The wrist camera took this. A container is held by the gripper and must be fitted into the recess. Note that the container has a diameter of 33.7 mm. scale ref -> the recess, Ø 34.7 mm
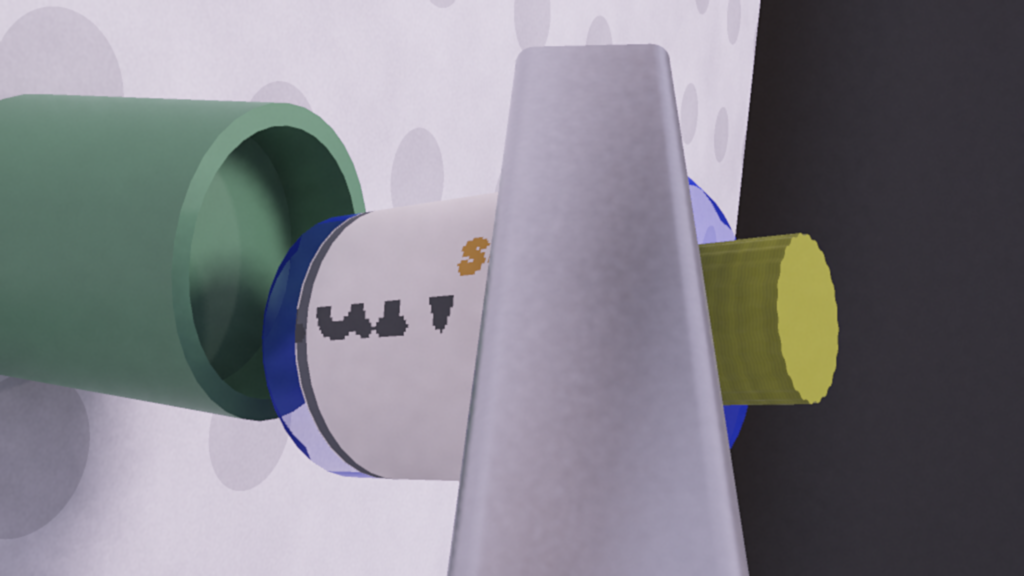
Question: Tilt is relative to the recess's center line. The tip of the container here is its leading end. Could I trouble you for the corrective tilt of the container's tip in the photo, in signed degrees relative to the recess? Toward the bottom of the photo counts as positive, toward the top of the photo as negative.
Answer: -8.9°
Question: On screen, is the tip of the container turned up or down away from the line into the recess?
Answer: down
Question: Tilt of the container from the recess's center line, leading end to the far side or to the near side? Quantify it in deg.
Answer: far side, 11.0 deg
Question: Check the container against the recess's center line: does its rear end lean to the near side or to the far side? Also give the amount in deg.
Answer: near side, 11.0 deg
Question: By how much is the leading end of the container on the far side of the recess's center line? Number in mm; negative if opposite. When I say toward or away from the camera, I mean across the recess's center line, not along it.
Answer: +7.1
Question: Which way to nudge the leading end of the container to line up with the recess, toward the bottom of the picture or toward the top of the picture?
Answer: up
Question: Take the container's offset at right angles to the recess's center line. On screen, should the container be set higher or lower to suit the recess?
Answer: higher
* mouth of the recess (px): (282, 263)
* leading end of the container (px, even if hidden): (349, 346)
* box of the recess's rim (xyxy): [189, 126, 357, 398]
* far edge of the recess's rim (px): (355, 276)
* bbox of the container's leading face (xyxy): [263, 233, 422, 461]
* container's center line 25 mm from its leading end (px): (506, 336)
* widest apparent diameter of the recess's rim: 273 px
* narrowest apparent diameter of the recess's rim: 166 px
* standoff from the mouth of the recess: 7.0 mm
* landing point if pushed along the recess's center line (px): (304, 339)
